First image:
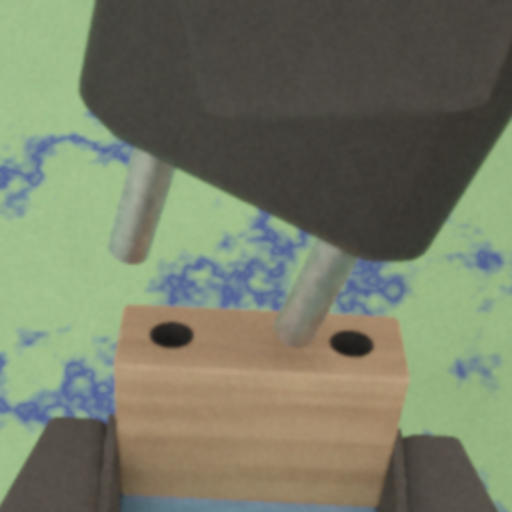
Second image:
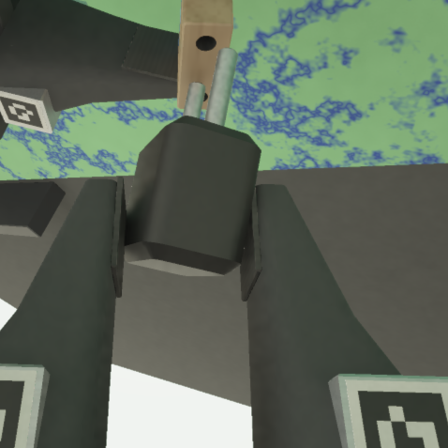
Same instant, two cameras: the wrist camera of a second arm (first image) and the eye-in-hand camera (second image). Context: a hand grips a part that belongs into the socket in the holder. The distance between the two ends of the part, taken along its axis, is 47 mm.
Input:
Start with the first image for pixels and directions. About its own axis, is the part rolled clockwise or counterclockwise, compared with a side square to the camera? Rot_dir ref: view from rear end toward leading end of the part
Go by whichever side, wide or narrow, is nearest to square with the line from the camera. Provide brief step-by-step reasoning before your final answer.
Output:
Across its leading end, its midline runs from (109, 244) to (309, 343)
Square to the camera, that would run from (105, 250) to (312, 336)
So it's rolled about 5° clockwise
Answer: clockwise

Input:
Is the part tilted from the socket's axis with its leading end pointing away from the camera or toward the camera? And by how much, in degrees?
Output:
10 deg away

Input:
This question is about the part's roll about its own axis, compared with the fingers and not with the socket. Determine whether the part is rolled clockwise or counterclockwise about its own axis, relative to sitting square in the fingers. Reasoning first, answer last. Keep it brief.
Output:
Across its leading end, its midline runs from (109, 244) to (309, 343)
Square in the fingers, that would run from (100, 263) to (314, 322)
So it's rolled about 16° clockwise
Answer: clockwise

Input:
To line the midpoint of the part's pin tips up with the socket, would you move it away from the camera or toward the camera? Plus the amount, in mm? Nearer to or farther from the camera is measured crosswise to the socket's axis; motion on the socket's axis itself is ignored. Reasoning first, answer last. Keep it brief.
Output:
The first image: leading end at (209, 293), socket at (261, 339)
The second image: leading end at (211, 69), socket at (202, 72)
Let g be the gap along the axis, d the offset away from the first image's camera, and s the offset to the right in the first image
s ≈ -5.7 mm
In the first image it looks 4.2 mm out along the axis: 0.8 g + 0.6 d + 0.02 s = 4.2
In the second image it looks 2.3 mm across the axis (right is positive): 0.99 d - 0.12 s = 2.3
Solving: g = 4.2 mm, d = 1.6 mm
Answer: 1.6 mm toward

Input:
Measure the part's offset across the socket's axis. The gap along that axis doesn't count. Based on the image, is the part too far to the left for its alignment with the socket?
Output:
Yes

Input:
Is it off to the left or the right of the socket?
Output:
left

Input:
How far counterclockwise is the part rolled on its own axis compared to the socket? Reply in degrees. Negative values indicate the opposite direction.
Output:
-17

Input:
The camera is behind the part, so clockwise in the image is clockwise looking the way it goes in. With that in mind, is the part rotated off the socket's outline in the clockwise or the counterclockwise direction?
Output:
It's rotated off in the clockwise direction.
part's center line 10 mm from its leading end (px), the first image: (239, 220)
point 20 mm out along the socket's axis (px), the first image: (279, 159)
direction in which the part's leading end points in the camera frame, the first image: [-0.27, 0.54, 0.80]
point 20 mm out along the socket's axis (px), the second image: (202, 140)
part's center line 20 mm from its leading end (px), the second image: (195, 150)
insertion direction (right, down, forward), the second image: [0.03, -0.92, 0.40]
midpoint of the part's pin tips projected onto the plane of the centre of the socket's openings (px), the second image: (211, 55)
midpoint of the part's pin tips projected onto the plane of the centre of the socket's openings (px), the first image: (208, 326)
